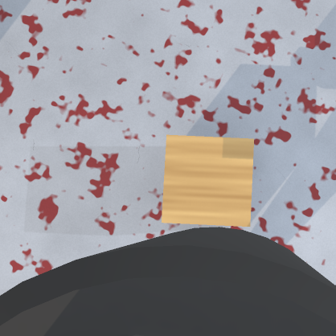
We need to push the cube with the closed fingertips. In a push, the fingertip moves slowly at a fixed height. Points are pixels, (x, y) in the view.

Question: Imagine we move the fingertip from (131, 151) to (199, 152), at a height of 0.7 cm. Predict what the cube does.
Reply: It slides, and turns clockwise by about 20° (seen from above).

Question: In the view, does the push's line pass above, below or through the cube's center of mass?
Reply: Above it

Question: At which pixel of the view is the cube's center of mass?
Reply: (210, 183)
